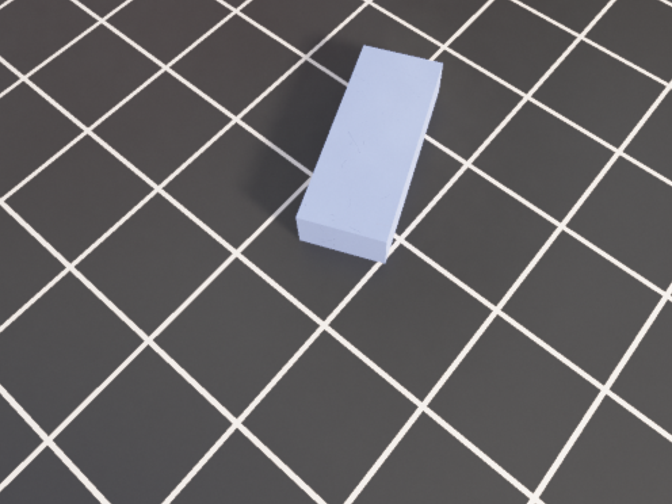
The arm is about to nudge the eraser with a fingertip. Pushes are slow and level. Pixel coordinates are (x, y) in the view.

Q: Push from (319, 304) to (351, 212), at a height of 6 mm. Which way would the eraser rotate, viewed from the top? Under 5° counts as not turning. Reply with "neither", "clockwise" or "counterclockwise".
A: neither
